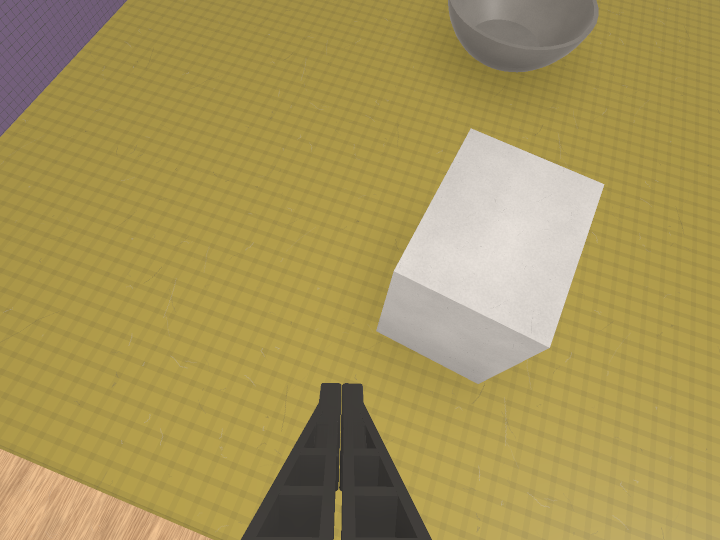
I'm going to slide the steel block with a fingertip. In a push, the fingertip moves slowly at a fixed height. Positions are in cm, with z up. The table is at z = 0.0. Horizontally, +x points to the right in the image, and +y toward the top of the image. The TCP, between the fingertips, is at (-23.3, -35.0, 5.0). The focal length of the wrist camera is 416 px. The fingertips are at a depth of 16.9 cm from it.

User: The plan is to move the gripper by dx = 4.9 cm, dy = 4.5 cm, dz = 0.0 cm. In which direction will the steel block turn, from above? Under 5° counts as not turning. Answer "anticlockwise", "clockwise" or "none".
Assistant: none
